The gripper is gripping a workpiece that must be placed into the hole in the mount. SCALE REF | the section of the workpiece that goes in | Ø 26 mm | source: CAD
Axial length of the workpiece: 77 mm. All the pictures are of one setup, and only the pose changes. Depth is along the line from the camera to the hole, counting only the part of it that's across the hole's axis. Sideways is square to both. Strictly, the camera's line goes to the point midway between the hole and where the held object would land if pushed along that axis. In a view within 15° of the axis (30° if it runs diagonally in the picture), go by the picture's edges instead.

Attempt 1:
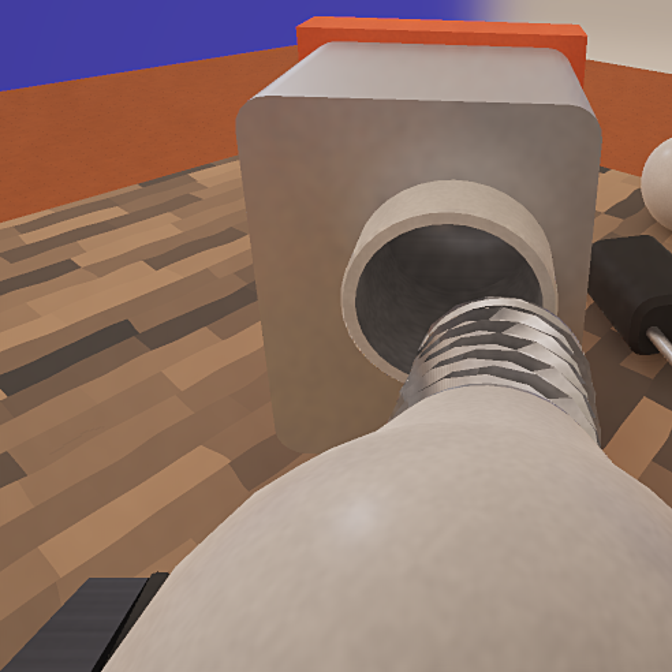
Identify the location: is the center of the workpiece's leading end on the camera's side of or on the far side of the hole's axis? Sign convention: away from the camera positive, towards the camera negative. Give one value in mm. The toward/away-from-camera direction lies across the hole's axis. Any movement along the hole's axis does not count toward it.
9
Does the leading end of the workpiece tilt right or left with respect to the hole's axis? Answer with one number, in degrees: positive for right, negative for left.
4
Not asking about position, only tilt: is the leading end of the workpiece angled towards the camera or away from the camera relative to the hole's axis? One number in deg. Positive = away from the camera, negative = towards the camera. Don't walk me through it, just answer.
11
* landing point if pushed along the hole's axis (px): [501, 362]

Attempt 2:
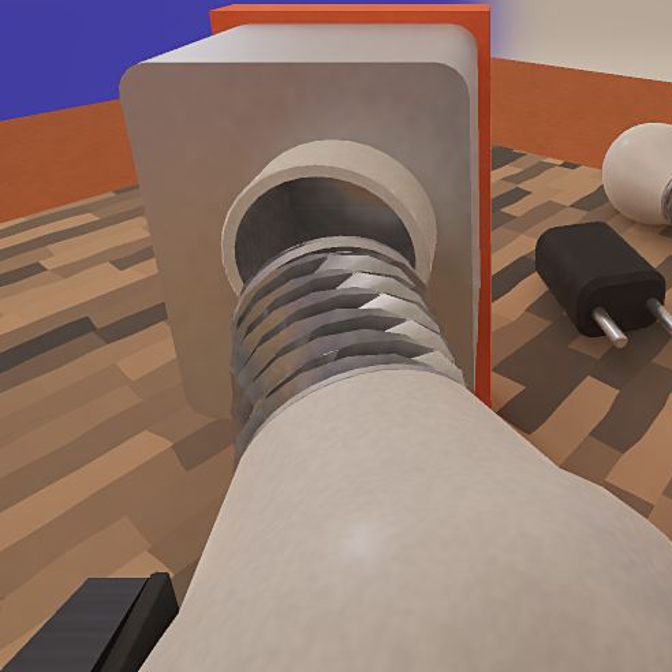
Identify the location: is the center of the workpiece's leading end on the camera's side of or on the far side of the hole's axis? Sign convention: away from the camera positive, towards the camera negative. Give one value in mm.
0
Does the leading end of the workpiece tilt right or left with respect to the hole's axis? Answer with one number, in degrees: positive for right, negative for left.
-22
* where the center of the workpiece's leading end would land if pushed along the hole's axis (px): [348, 273]

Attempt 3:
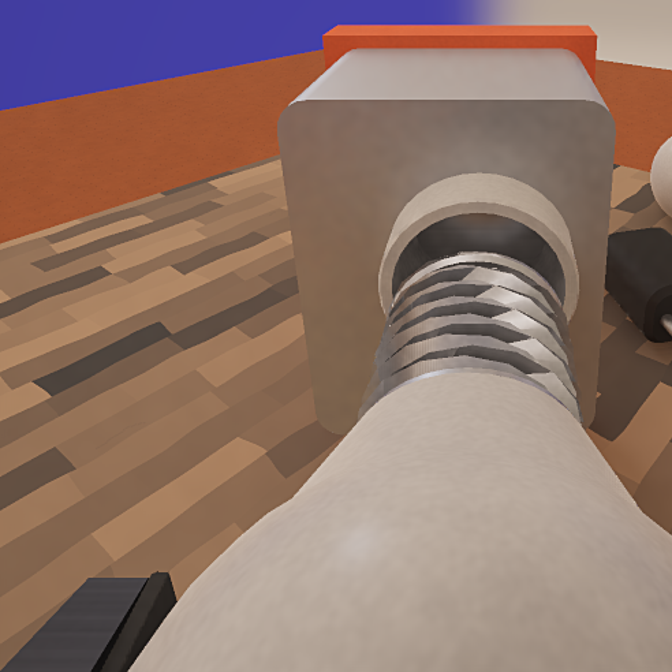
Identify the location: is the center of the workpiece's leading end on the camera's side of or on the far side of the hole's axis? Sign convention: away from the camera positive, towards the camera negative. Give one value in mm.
0
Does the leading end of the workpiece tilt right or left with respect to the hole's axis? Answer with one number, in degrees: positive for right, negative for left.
0
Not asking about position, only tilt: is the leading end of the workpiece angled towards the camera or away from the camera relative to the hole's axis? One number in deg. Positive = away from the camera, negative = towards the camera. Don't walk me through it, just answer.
0
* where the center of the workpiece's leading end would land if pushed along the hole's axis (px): [478, 291]

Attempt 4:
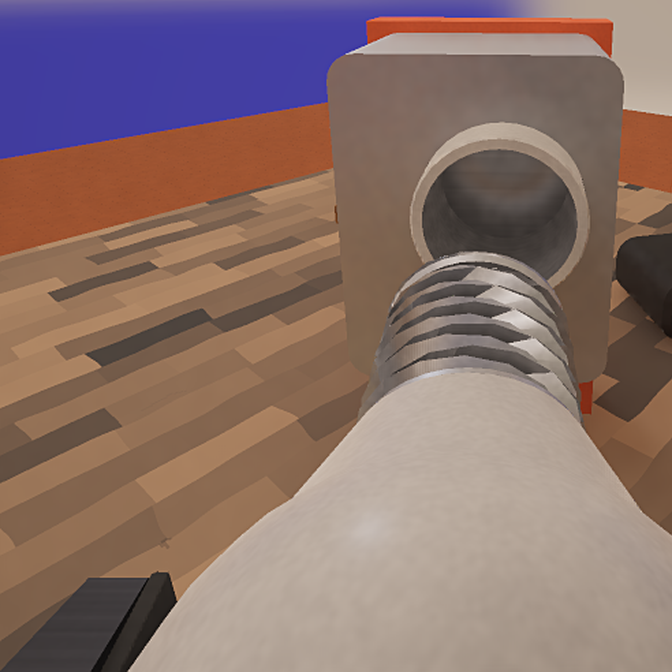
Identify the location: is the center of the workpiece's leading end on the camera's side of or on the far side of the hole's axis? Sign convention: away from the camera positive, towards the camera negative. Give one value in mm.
7
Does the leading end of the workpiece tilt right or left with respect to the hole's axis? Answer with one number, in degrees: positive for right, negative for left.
-3
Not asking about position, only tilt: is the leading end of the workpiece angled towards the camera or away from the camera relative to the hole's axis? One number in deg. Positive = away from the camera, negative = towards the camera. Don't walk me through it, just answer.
-4
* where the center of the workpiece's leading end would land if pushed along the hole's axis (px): [487, 257]

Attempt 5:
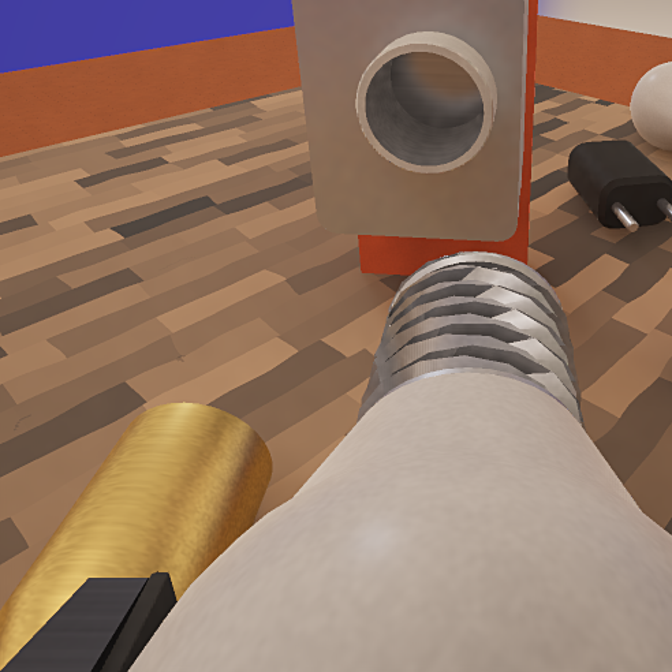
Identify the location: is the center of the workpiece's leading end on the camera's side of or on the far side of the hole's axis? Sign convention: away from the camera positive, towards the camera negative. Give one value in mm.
4
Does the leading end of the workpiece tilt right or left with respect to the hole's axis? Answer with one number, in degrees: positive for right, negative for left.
-3
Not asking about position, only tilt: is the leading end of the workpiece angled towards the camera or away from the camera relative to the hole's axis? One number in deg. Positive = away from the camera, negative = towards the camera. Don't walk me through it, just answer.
4
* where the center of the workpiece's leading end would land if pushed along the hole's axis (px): [504, 157]

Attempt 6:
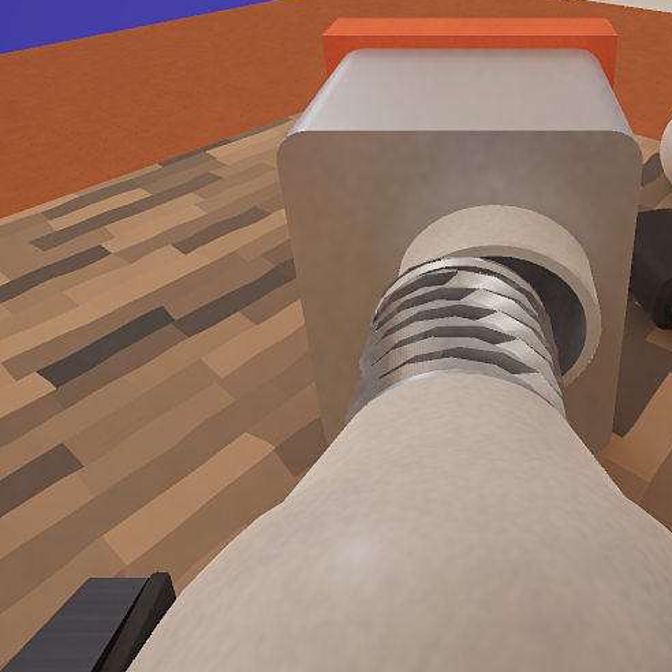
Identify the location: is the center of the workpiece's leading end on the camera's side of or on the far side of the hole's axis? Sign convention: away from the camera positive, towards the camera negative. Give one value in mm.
-2
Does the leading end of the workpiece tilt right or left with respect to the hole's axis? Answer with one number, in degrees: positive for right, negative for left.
-2
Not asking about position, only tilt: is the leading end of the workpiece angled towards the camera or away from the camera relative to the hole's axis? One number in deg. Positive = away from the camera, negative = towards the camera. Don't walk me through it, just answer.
6
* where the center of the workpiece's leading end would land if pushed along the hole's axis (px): [461, 321]

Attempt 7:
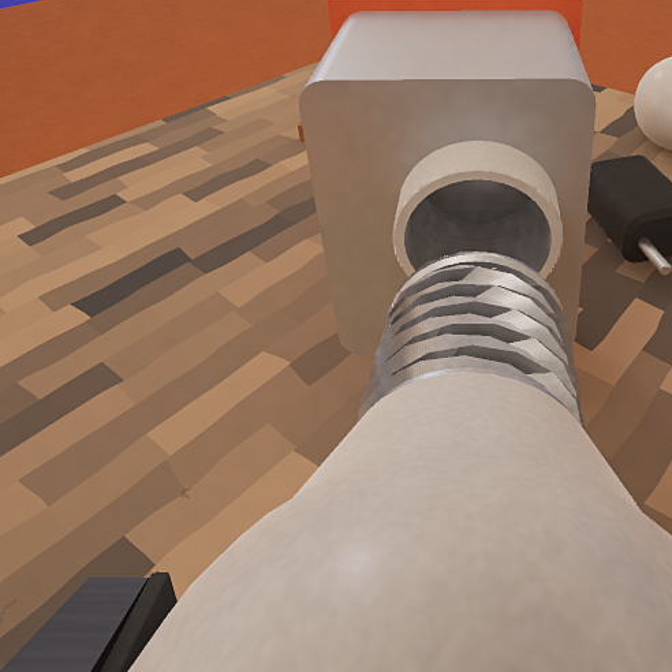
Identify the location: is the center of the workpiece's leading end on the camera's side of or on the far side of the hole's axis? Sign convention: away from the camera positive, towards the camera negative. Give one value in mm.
-6
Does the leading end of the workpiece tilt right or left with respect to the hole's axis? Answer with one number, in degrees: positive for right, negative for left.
1
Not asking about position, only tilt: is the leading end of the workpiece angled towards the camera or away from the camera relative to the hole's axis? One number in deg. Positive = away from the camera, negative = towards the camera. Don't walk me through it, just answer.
9
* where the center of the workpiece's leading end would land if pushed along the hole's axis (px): [478, 217]
